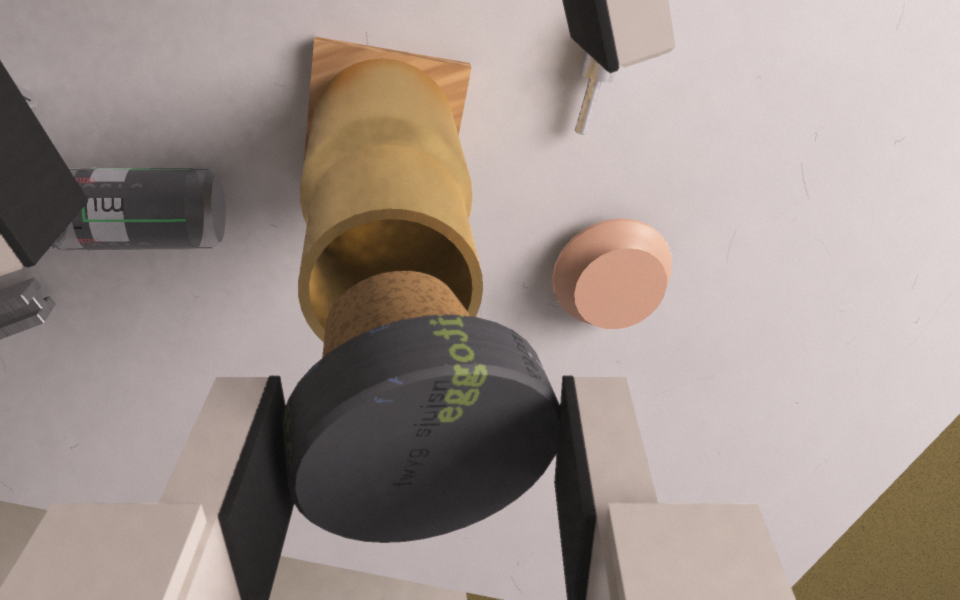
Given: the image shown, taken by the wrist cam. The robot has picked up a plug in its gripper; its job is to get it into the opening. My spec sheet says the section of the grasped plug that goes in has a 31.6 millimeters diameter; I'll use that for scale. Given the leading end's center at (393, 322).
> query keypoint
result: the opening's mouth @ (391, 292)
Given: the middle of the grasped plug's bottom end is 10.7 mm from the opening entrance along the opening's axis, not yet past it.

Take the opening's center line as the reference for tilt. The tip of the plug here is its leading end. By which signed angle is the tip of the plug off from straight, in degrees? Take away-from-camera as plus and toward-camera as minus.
-10.7°

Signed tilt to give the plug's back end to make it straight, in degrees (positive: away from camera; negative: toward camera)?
-10.7°

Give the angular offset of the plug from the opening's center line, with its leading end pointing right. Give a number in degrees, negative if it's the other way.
-9.0

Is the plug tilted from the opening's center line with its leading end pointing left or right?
Left
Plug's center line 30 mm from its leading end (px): (429, 451)
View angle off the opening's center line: 31.5 degrees
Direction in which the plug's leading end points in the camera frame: [-0.27, -0.66, 0.70]
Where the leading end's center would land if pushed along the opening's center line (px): (391, 292)
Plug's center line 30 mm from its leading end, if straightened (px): (398, 431)
